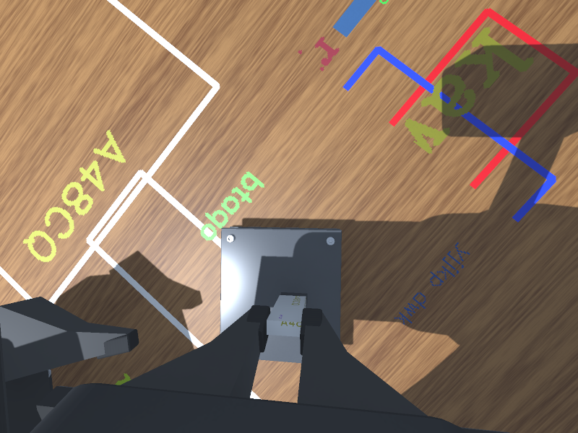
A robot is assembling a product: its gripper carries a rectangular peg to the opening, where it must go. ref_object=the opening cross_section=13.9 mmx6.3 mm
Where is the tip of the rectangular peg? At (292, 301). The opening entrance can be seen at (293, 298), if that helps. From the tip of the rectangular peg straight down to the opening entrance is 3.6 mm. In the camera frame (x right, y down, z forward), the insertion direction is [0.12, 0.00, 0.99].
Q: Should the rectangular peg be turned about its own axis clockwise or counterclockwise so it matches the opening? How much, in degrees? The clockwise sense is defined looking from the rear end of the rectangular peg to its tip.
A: 0.0°
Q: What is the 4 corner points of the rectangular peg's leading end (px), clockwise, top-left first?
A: (279, 295), (305, 296), (305, 307), (279, 306)
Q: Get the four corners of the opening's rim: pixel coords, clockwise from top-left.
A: (280, 292), (307, 293), (307, 305), (280, 304)
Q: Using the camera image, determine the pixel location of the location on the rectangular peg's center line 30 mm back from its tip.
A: (284, 326)
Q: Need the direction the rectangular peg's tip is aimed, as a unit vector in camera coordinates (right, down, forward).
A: [0.12, 0.00, 0.99]
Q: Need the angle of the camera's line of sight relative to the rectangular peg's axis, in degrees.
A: 19.2°
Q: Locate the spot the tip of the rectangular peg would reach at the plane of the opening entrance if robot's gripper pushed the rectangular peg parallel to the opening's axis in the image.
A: (293, 298)
